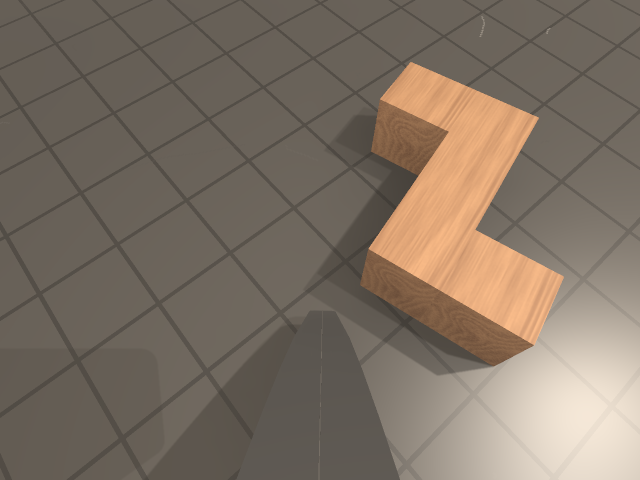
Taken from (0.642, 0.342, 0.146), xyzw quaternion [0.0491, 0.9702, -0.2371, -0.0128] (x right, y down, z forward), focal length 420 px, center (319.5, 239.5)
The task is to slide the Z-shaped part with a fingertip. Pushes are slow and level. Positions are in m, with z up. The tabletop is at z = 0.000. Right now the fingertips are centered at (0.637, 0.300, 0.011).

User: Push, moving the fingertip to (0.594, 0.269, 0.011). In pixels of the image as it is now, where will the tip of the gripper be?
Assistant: (428, 223)

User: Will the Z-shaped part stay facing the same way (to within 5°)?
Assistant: Yes.
